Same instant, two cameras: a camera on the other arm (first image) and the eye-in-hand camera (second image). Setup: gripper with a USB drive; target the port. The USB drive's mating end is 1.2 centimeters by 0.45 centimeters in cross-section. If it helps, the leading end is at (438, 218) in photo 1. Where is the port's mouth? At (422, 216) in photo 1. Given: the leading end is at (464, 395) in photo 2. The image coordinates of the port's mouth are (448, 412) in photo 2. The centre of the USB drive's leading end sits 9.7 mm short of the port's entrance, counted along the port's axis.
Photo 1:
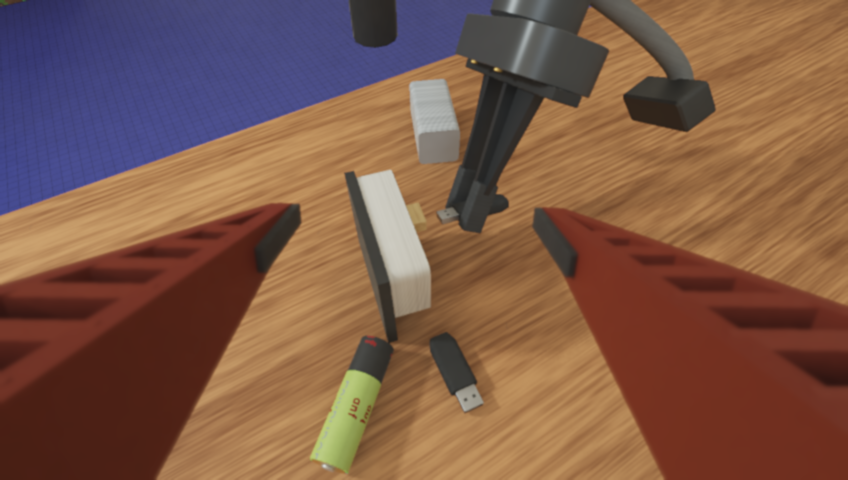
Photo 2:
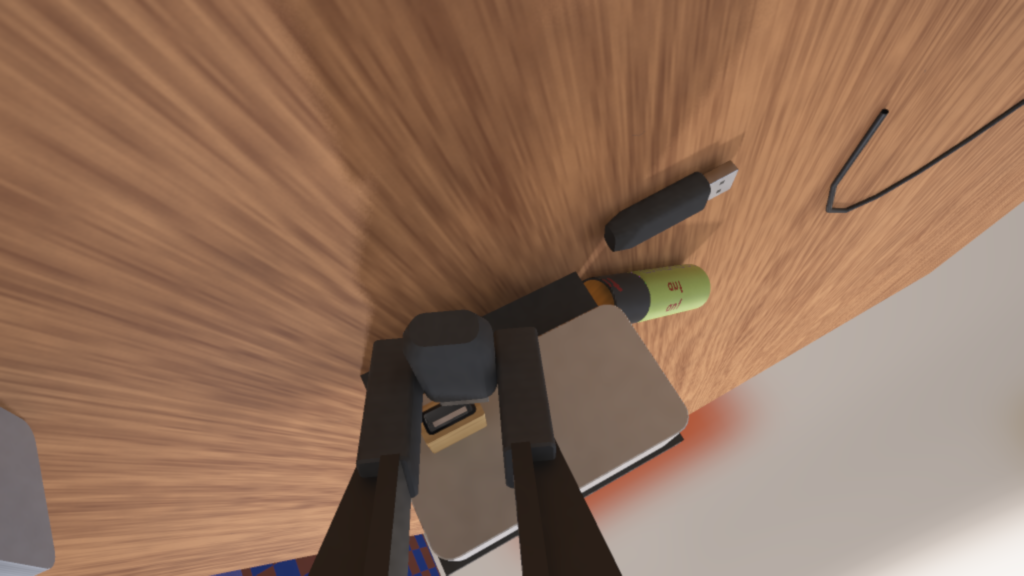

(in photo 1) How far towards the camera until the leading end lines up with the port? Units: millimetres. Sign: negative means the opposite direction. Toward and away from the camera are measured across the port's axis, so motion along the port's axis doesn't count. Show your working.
Photo 1: leading end at (438, 218), port at (422, 216)
Photo 2: leading end at (464, 395), port at (448, 412)
Let g be the gap along the axis, d the offset away from photo 1's camera, and s the offset downward in photo 1
s ≈ 3.9 mm
In photo 1 it looks 10.2 mm out along the axis: 0.98 g - 0.18 d = 10.2
In photo 2 it looks 2.2 mm out along the axis: 0.26 g + 0.73 d + 0.63 s = 2.2
Solving: g = 9.7 mm, d = -3.8 mm
Final answer: -3.8

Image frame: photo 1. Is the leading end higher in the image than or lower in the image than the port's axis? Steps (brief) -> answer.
Leading end at (438, 218), port at (422, 216)
Gap along the axis ≈ 9.7 mm
Pushed straight in, it lands at (424, 221)
Its miss has a component of 6.0 px toward the bottom of the picture
Scale that way ≈ 1.52 px/mm
Offset = 6.0 / 1.52 = 3.9 mm
Final answer: lower

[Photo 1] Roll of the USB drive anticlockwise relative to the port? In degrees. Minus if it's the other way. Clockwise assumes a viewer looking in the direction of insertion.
-23
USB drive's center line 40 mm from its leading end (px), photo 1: (495, 203)
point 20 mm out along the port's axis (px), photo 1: (450, 208)
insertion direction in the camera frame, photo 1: [-0.95, 0.25, -0.17]
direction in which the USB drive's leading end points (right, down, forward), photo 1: [-0.95, 0.25, -0.17]
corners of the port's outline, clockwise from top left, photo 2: (423, 415), (465, 394), (473, 410), (430, 432)
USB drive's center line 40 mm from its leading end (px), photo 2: (448, 341)
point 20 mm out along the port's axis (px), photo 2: (439, 392)
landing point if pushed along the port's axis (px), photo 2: (467, 405)
